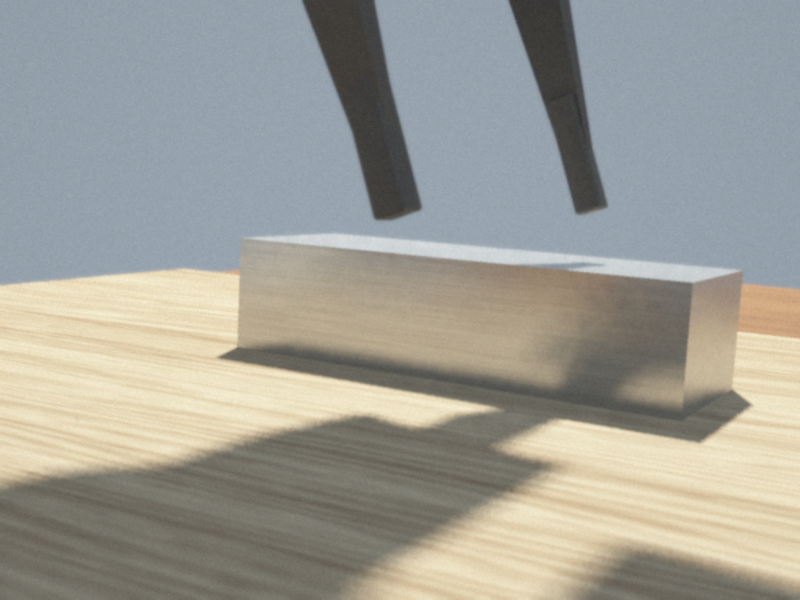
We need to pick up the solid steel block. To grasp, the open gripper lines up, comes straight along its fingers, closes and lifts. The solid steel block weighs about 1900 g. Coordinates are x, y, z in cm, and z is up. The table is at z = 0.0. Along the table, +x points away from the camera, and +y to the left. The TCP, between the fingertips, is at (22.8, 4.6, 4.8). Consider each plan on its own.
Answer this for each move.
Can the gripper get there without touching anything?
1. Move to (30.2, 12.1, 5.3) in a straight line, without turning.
Yes
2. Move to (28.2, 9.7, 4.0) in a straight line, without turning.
Yes
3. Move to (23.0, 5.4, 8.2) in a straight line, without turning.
Yes
